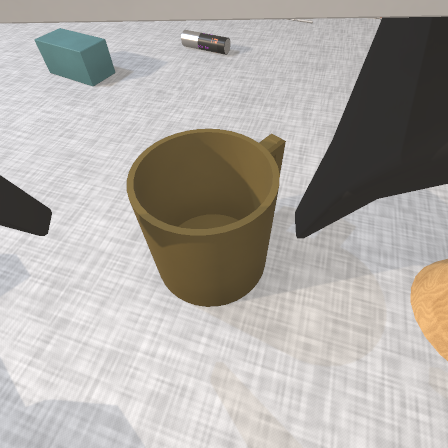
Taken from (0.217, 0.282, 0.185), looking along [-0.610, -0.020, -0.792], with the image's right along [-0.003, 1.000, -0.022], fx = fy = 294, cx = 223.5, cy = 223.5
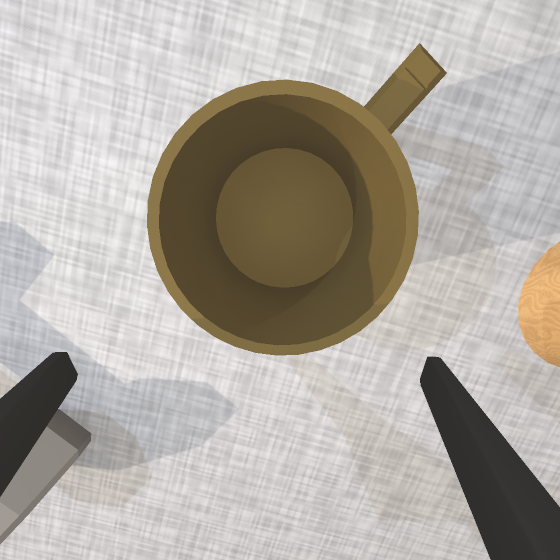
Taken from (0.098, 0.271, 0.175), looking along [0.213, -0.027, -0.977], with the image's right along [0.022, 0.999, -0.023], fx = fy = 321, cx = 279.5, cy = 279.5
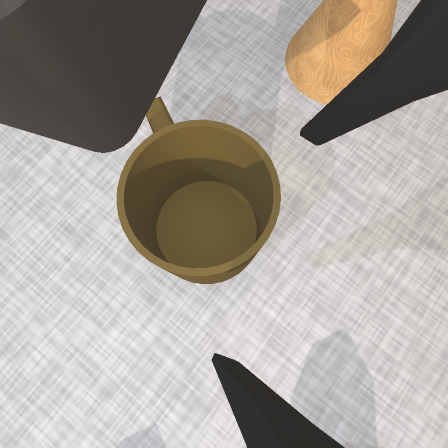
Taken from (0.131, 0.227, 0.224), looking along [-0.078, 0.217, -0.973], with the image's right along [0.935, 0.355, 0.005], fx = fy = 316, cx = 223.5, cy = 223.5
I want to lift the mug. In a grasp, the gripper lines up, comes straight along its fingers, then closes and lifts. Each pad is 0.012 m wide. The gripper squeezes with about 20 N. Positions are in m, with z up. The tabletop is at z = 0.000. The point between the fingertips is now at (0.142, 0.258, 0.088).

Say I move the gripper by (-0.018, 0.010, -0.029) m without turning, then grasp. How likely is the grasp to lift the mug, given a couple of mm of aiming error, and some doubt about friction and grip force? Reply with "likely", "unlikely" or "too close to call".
too close to call
